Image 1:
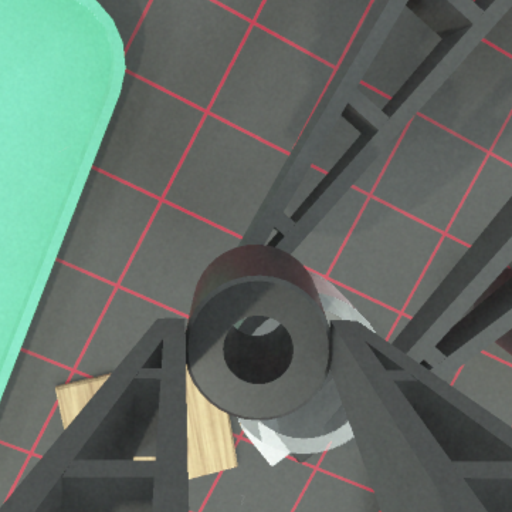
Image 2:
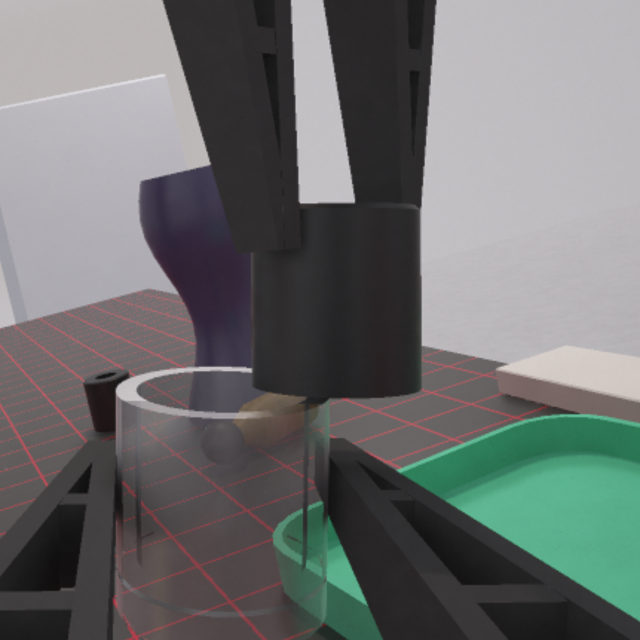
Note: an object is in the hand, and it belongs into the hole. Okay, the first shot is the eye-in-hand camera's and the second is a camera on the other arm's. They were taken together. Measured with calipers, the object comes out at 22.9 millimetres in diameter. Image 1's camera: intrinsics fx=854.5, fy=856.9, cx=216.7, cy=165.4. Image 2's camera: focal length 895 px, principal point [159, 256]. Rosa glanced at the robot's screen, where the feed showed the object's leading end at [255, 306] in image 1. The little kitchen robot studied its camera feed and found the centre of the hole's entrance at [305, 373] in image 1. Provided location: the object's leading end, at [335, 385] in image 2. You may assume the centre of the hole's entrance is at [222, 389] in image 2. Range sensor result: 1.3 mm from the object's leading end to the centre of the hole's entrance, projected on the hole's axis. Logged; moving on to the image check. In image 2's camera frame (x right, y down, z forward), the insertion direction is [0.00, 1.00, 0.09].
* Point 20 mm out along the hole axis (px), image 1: [322, 407]
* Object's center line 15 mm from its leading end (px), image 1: [257, 331]
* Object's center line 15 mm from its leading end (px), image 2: [334, 276]
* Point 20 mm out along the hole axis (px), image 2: [223, 247]
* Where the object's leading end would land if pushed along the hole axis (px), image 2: [335, 394]
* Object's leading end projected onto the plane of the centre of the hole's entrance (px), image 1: [255, 305]
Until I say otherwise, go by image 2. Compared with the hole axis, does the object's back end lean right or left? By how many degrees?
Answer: 1° left
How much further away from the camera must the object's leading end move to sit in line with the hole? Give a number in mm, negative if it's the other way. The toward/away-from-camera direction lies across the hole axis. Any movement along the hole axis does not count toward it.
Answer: 0.7
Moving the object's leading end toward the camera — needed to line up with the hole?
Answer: No
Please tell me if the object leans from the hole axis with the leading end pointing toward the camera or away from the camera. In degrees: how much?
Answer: 5° toward
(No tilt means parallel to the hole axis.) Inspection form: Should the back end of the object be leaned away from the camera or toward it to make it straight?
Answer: The back end should be leaned 5° toward the camera.
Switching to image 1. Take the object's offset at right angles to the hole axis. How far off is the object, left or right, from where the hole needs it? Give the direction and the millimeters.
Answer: 9.2 mm left
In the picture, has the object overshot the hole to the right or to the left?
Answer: It has overshot to the left.
